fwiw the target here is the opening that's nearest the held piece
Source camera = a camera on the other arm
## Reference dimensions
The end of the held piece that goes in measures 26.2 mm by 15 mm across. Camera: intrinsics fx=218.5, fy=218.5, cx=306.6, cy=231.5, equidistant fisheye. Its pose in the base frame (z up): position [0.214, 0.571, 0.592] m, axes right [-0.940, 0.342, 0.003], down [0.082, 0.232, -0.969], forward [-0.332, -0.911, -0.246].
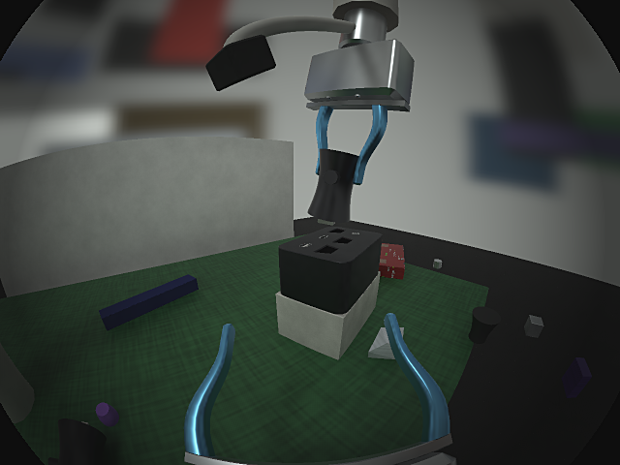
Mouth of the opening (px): [327, 249]
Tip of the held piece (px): [327, 221]
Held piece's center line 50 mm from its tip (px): [337, 172]
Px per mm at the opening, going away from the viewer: 0.3
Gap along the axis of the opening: 29.7 mm
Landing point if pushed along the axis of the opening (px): [326, 250]

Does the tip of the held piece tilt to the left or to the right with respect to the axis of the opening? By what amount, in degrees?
Left, 10.5 deg

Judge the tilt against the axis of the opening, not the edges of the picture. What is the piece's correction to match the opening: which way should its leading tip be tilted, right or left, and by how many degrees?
Right, 10.5 degrees

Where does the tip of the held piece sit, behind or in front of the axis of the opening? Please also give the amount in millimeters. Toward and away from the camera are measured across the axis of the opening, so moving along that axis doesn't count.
Can't tell exactly from this view: somewhere between 5.0 mm in front and 9.0 mm behind. A closer look or another angle would help.

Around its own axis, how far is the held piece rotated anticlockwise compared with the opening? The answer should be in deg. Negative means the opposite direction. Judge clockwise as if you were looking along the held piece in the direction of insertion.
+17.2

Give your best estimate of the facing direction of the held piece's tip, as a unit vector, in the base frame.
[0.14, -0.12, -0.98]

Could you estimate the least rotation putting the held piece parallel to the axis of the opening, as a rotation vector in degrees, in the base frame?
[7, 8, 0]
